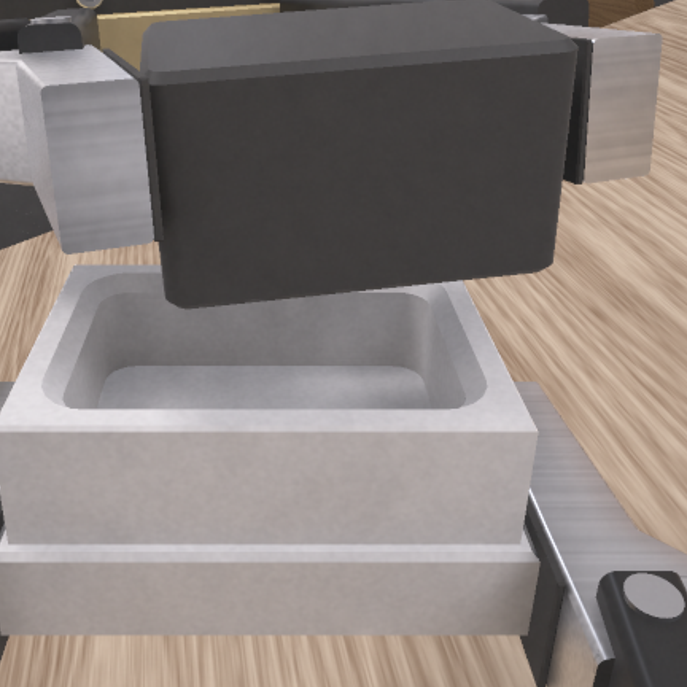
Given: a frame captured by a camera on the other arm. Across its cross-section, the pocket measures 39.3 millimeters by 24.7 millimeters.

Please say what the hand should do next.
Tilt the held workpiece's back end 3° to the right and 3° away from the viewer, pivoting on its leading end. Twist it 7° clockwise, as seen from its back end. Shift the held workpiece 8.1 mm to the left and 2.0 mm toward the viewer. Then guide it straight in.

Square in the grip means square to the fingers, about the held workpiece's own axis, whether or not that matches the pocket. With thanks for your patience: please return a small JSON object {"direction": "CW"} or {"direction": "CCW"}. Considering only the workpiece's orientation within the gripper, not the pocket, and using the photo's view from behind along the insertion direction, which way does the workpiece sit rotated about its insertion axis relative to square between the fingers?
{"direction": "CW"}

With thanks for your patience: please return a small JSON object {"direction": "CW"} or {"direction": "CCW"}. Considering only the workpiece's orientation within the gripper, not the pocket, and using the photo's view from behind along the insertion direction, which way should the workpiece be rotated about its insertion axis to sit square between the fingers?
{"direction": "CCW"}

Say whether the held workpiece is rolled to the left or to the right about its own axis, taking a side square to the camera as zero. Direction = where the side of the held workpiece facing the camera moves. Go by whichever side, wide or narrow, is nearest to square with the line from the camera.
right

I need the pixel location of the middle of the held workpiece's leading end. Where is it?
x=342, y=241

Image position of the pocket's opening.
x=264, y=330

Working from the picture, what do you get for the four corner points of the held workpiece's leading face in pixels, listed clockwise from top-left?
x=171, y=217, x=471, y=188, x=548, y=271, x=175, y=310

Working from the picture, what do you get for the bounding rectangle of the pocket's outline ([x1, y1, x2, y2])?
[53, 279, 475, 398]

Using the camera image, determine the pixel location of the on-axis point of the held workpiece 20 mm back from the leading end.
x=340, y=51

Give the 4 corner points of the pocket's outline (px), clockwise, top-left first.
x=102, y=279, x=426, y=279, x=475, y=398, x=53, y=398

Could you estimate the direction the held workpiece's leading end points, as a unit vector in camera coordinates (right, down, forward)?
[0.05, 0.90, 0.43]

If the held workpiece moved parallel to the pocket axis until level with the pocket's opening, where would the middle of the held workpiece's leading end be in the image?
x=339, y=323
